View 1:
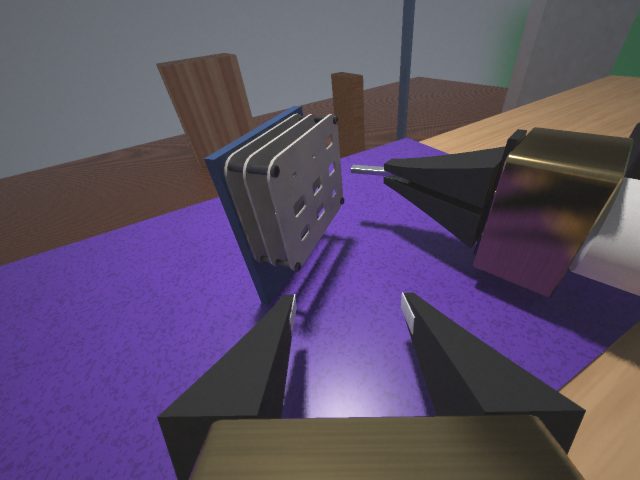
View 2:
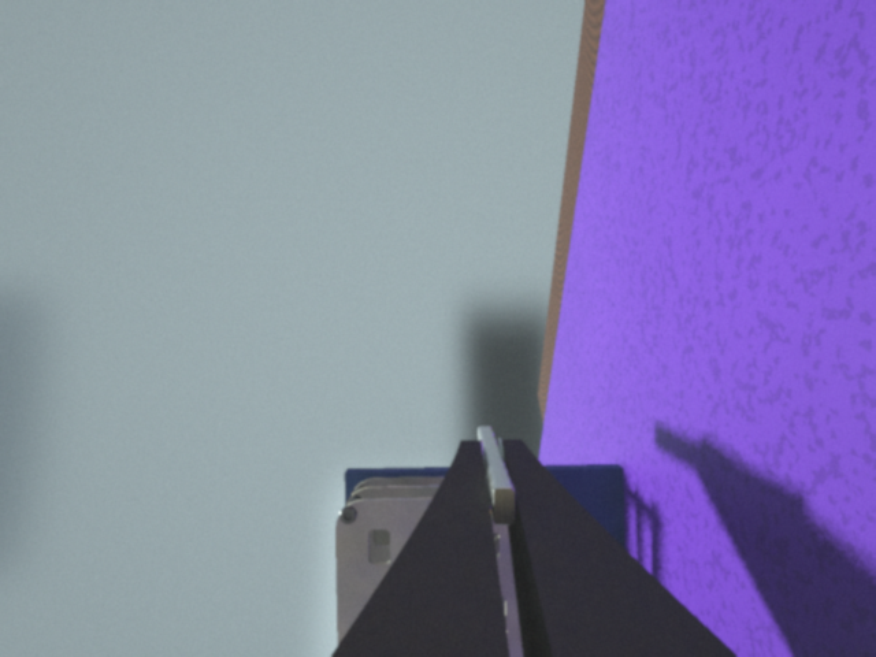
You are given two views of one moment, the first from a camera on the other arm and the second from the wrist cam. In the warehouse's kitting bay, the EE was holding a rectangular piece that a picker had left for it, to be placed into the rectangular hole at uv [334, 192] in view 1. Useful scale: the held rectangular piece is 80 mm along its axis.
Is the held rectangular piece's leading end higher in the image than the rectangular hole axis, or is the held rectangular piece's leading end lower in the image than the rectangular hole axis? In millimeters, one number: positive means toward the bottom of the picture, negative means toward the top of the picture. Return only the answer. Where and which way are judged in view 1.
-22.9
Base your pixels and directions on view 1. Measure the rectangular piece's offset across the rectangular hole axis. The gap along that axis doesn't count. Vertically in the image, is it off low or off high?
High
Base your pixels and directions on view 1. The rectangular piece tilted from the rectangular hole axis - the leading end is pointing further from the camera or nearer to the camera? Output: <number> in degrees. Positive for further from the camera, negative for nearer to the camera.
0.0
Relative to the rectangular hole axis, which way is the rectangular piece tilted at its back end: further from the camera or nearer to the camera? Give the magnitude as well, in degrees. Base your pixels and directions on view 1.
0.0 degrees
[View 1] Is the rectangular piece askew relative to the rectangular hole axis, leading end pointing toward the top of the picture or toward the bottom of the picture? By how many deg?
0.0 degrees
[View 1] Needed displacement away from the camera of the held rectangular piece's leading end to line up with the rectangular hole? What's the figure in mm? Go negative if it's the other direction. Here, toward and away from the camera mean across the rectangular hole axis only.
-36.9
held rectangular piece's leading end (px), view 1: [352, 168]
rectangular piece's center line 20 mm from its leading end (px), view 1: [372, 170]
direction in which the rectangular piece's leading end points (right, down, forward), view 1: [-0.92, -0.17, 0.36]
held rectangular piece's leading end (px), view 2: [484, 437]
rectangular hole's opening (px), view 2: [491, 545]
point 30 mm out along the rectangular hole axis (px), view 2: [498, 581]
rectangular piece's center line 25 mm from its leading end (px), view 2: [489, 452]
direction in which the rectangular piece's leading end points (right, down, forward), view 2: [0.00, 0.00, 1.00]
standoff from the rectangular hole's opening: 1.4 mm
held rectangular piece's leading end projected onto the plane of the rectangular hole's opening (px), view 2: [484, 436]
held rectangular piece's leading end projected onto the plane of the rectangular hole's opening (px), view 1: [350, 168]
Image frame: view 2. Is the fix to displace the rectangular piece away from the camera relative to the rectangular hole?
Yes
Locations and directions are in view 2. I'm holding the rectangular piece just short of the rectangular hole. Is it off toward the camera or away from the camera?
It's off toward the camera.
